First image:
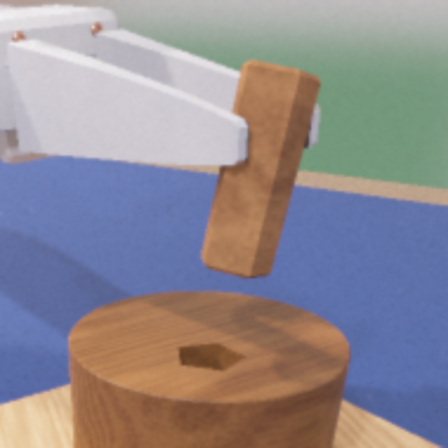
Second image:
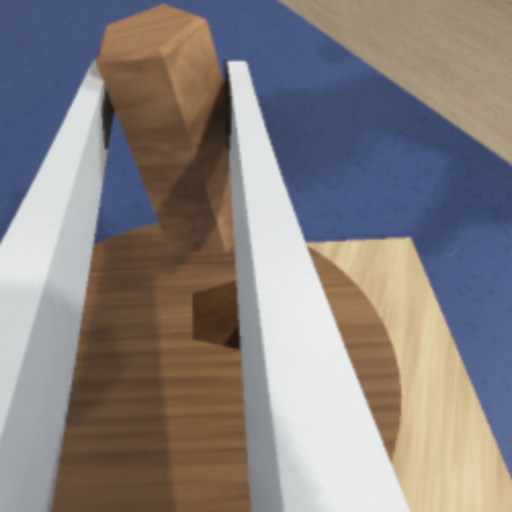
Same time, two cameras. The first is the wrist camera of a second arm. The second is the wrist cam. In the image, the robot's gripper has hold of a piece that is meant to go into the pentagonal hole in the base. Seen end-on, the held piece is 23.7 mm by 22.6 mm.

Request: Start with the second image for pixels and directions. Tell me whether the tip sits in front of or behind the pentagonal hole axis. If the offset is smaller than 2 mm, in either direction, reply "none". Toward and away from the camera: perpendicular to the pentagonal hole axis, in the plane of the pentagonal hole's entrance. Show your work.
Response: The second image: tip at (210, 224), pentagonal hole at (231, 313)
The first image: tip at (232, 270), pentagonal hole at (209, 356)
Let g be the gap along the axis, d the offset away from the second image's camera, and s the offset to the right in the second image
s ≈ -4.3 mm
In the second image it looks 21.1 mm out along the axis: 0.64 g + 0.77 d + 0.01 s = 21.1
In the first image it looks 27.0 mm out along the axis: 0.92 g - 0.29 d - 0.26 s = 27.0
Solving: g = 29.2 mm, d = 3.2 mm
Answer: Behind

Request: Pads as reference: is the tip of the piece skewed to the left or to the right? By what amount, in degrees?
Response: 15° right

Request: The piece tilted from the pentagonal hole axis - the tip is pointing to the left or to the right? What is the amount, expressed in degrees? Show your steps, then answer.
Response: Tip at (210, 224)
50 mm back along its center line: (152, 50)
If it were straight, that would be at (201, 44)
The difference has a component of 49.6 px to the left
At about 4.83 px/mm, that's 49.6 / 4.83 = 10.3 mm
Its tail end leans asin(10.3 / 50) = 12° that way, so its tip points to the right
Answer: 12° right

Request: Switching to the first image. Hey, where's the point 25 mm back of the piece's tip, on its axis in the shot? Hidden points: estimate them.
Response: (252, 184)

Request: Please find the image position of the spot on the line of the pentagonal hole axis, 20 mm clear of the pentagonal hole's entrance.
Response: (213, 298)

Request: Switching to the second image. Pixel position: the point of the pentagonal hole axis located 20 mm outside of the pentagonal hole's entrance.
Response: (229, 260)

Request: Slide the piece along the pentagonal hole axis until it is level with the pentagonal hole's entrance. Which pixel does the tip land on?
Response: (214, 304)

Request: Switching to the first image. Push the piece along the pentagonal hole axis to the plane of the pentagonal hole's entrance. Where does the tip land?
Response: (224, 356)

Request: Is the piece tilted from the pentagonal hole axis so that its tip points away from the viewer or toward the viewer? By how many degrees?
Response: 8° toward

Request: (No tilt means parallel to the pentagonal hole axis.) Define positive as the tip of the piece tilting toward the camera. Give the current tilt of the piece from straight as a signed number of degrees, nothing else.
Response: 8
